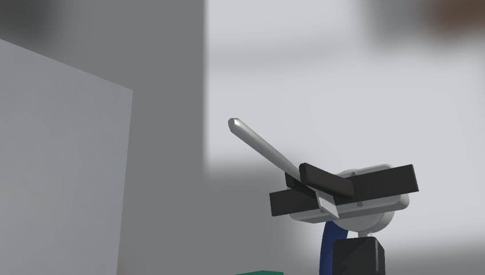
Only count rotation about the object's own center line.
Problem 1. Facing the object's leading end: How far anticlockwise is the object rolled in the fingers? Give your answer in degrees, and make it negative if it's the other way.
9
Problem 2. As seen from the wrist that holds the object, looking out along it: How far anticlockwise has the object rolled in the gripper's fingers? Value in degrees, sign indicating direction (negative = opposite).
-9
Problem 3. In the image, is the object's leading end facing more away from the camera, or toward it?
Toward
